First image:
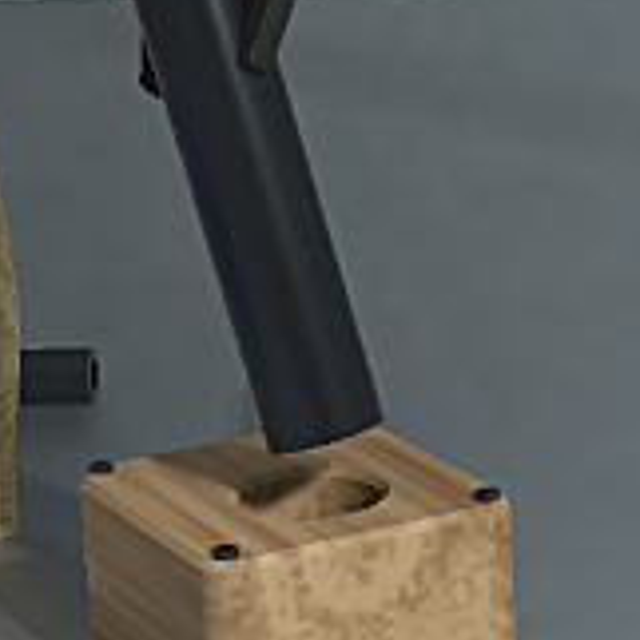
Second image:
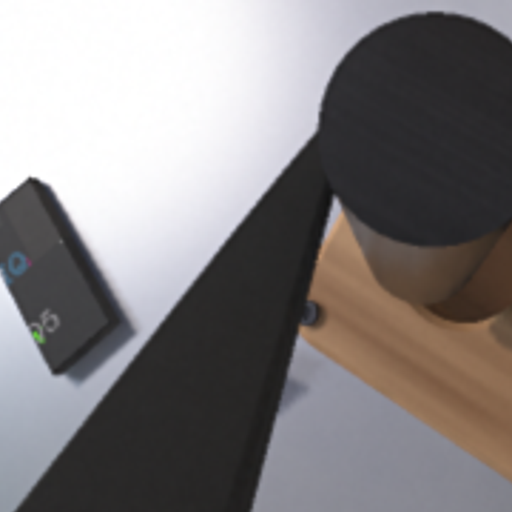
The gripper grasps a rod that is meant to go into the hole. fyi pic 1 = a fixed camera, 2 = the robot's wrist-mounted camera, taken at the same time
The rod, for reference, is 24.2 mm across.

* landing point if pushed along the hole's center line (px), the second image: [439, 246]
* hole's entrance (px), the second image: [464, 248]
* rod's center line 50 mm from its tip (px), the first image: [254, 194]
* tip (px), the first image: [326, 434]
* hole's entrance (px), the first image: [308, 492]
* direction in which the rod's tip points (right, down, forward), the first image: [0.29, 0.95, 0.13]

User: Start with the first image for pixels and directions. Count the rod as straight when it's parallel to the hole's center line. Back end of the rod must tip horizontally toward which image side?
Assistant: Right
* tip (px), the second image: [423, 240]

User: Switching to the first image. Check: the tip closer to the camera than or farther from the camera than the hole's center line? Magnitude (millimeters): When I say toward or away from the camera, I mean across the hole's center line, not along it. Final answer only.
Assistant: closer, 4 mm

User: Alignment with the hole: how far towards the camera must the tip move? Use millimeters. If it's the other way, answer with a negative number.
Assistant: -4
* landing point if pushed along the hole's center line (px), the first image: [330, 497]
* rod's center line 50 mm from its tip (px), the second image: [427, 207]
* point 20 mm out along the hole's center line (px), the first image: [303, 397]

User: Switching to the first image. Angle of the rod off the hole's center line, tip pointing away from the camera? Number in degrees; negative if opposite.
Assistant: -8
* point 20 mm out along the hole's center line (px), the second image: [442, 239]

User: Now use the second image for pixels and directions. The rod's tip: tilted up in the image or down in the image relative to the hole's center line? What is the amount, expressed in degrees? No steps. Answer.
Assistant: down, 1°

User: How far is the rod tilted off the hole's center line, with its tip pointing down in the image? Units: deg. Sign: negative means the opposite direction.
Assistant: 1

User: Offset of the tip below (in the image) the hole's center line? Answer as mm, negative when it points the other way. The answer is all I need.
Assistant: -1

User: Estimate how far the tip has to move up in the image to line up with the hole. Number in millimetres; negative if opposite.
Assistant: -1

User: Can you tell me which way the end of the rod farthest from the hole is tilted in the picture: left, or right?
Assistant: Right

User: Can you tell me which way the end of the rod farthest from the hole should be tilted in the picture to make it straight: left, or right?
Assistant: Left
